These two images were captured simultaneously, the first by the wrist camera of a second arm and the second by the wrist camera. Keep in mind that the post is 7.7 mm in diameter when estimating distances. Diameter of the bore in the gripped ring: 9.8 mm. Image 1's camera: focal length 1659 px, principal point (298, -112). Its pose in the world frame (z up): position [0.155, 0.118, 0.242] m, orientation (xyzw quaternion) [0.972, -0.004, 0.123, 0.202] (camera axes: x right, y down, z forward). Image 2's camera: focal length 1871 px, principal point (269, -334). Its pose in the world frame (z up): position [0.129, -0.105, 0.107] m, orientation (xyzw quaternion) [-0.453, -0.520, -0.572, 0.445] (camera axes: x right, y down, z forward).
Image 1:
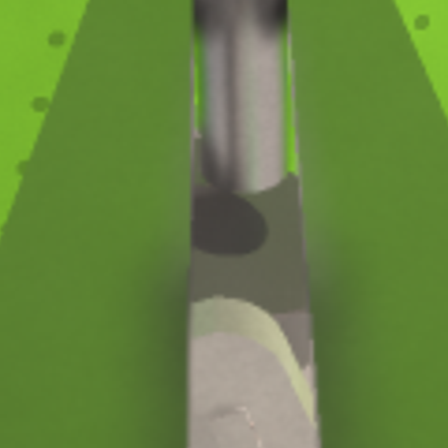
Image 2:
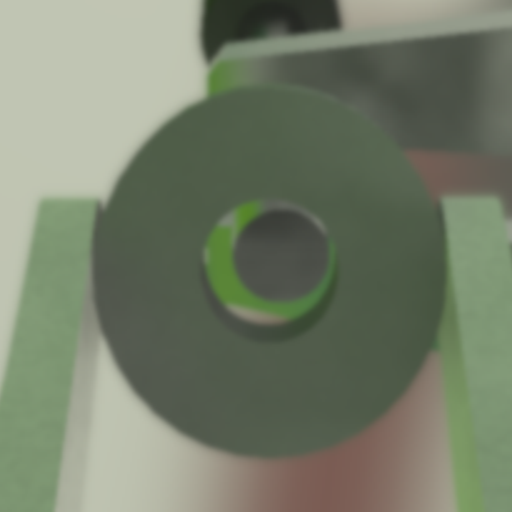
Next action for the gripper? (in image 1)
Swing the gripped ring's tail end 16.7° to the right, pivoting on its leading end. Move the gripped ring 2.8 mm to the right and 1.0 mm nearer to the camera. Then push it straight on.
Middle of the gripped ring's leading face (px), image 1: (214, 219)
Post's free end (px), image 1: (245, 166)
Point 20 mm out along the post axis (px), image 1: (251, 350)
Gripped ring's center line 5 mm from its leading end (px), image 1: (200, 264)
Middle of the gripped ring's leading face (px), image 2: (269, 255)
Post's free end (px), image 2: (281, 256)
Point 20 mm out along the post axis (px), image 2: (286, 383)
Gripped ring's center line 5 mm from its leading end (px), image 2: (269, 264)
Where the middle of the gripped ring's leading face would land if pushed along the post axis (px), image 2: (268, 221)
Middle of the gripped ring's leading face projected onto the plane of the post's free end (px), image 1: (211, 161)
